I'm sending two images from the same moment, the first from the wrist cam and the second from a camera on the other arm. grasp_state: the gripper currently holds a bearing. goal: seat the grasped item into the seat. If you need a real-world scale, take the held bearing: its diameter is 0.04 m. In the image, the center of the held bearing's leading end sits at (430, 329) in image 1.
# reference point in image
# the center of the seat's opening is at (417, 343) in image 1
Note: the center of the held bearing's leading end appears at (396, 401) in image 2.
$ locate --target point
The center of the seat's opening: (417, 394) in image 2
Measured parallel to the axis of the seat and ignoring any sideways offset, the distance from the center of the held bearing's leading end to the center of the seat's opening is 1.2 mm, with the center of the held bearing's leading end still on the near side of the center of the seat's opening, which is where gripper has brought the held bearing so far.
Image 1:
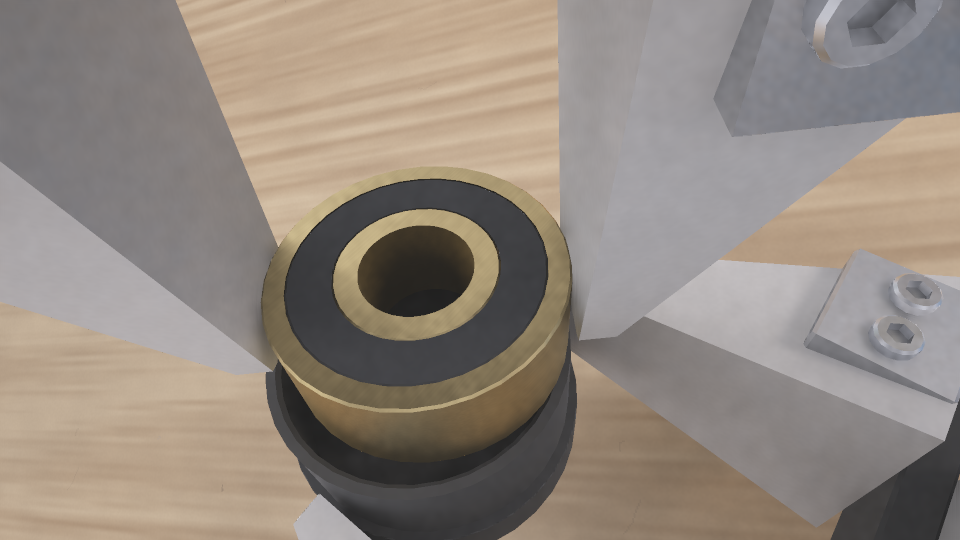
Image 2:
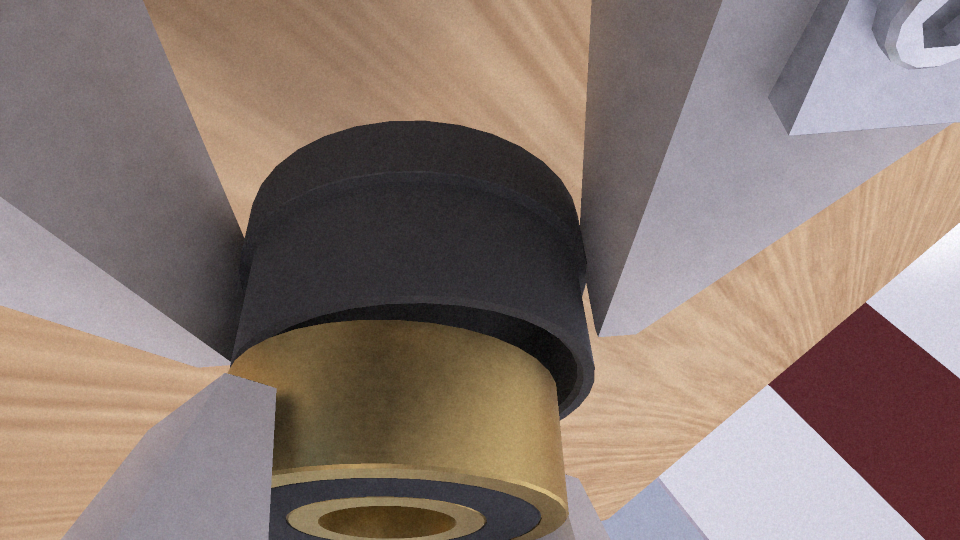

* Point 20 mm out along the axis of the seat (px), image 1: (389, 259)
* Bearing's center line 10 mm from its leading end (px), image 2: (390, 483)
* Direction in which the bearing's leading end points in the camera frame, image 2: [-0.02, -0.81, 0.58]
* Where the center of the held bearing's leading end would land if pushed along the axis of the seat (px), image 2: (396, 392)
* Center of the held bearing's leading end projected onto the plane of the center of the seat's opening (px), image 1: (432, 334)
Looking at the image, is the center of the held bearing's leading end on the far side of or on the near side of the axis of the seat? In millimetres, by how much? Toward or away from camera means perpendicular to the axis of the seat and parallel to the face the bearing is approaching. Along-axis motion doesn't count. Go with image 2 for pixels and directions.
0.4 mm to the near side
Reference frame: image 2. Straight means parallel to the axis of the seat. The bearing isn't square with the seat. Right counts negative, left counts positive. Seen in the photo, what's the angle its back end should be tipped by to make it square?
-2°
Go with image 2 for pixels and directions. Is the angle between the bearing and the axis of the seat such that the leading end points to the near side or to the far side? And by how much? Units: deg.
1° to the near side
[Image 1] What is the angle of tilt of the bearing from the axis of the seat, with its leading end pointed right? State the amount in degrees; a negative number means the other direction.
-1
